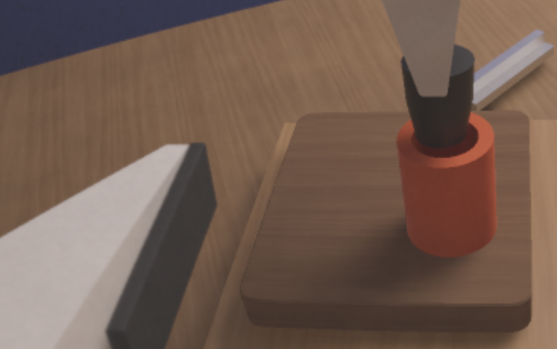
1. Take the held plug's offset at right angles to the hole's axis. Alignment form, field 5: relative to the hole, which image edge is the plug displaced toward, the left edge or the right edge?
Left edge
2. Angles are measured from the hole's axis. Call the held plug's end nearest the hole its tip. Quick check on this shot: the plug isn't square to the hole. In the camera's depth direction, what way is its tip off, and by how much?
Toward the camera, 3°
